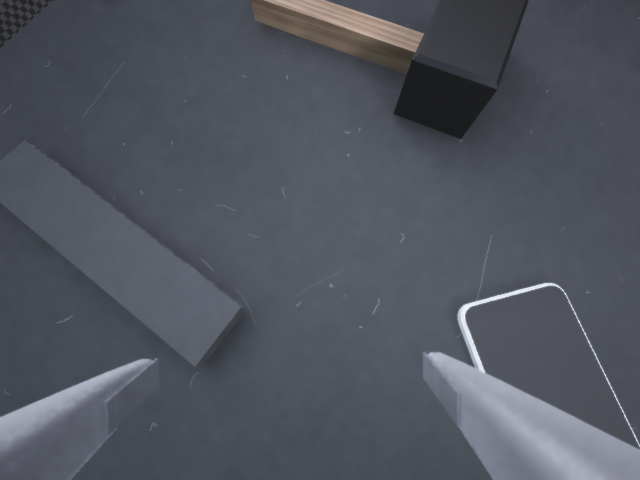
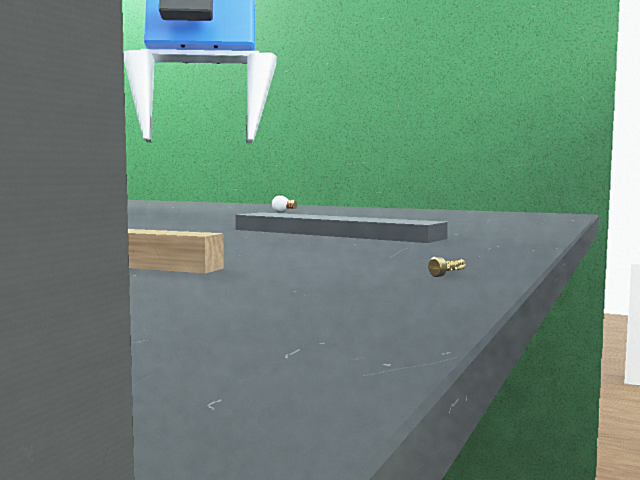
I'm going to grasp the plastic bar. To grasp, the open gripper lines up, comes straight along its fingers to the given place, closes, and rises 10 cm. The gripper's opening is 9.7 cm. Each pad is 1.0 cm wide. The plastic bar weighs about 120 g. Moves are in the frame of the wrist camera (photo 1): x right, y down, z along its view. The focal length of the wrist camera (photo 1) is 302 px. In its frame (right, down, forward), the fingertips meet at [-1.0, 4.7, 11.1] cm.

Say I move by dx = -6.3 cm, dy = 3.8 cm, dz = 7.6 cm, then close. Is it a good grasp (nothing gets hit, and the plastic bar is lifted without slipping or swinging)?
No

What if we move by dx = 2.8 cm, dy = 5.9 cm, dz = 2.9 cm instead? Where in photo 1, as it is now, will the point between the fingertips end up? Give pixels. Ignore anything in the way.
[356, 467]

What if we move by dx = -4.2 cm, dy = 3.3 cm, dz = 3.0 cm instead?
[207, 410]

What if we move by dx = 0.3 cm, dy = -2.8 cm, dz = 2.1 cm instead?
[304, 283]

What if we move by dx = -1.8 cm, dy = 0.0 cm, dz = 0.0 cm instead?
[243, 368]
